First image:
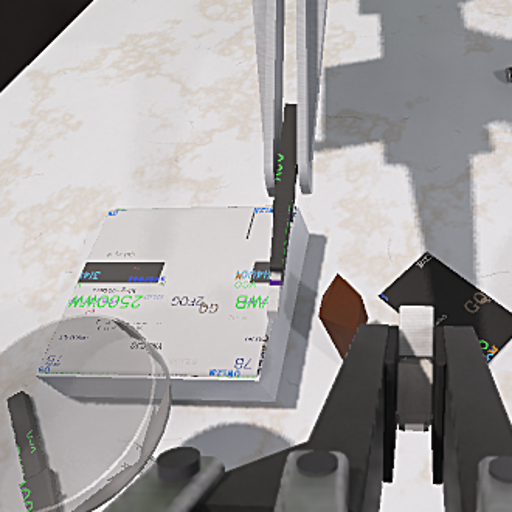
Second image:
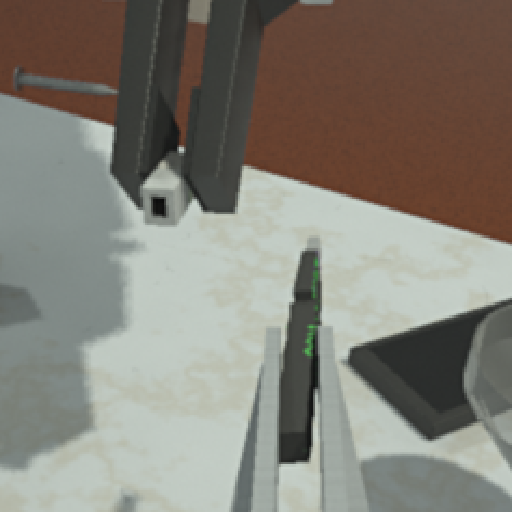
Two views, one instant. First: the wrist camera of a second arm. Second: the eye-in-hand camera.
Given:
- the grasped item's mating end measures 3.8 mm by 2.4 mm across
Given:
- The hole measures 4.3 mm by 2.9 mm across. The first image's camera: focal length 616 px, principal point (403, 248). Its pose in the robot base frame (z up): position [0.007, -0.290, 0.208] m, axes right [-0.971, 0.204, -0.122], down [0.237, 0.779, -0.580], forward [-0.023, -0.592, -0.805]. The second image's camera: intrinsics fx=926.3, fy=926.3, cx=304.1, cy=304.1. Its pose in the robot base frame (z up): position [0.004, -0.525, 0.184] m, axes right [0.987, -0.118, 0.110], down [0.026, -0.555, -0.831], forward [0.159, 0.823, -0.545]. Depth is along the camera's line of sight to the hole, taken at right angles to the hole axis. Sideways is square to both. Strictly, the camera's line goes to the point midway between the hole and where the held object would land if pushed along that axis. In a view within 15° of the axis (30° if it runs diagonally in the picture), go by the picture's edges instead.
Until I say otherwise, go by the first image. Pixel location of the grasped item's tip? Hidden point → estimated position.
(272, 315)

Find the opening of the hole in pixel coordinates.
(416, 313)

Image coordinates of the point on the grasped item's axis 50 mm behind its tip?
(289, 148)

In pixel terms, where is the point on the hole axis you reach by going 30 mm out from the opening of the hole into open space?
(419, 197)

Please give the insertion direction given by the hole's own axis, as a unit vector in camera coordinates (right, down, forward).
[-0.03, 0.86, -0.51]

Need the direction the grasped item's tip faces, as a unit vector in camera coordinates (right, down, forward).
[0.03, 0.83, -0.55]

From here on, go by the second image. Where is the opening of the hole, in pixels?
(159, 206)

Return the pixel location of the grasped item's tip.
(314, 244)

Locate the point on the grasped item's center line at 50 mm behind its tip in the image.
(297, 390)

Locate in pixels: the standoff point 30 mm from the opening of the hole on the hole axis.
(114, 269)

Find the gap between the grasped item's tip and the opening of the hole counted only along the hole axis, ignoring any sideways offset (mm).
1.4 mm

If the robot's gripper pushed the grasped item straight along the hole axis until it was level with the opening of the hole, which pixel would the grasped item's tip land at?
(315, 241)

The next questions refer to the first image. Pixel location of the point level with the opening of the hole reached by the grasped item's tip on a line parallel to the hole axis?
(271, 320)

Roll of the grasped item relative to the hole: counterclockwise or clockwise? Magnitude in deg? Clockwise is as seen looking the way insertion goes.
Can't tell exactly from this view: probably between 3 deg counterclockwise and 31 deg counterclockwise. I'd look again from closer, or from another side.

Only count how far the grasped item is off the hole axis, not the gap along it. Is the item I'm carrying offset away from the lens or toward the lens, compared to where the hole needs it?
It's offset away from the lens.

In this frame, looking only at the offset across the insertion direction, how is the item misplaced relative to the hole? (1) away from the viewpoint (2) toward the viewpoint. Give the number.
1

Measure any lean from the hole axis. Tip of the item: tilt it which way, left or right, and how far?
3° to the left

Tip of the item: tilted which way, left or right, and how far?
3° to the right

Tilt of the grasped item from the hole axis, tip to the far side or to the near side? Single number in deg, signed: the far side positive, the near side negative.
-4

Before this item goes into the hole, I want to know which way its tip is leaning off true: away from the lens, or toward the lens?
Toward the lens

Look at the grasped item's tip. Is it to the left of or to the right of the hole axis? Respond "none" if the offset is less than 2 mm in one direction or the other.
Left

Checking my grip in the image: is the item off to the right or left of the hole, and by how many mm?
Left, 31.1 mm

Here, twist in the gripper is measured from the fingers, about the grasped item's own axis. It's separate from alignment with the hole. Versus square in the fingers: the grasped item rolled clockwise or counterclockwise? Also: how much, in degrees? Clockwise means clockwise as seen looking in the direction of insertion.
Unclear from this view: somewhere between 1 deg counterclockwise and 30 deg counterclockwise. I'd look again from closer, or from another side.

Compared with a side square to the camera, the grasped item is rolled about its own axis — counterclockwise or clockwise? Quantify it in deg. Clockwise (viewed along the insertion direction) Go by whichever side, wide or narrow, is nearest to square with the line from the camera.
Hard to tell from this view: somewhere between 26 deg clockwise and 17 deg counterclockwise. I'd look again from closer, or from another side.

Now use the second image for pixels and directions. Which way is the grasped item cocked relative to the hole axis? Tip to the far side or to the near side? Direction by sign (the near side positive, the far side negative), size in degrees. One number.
1
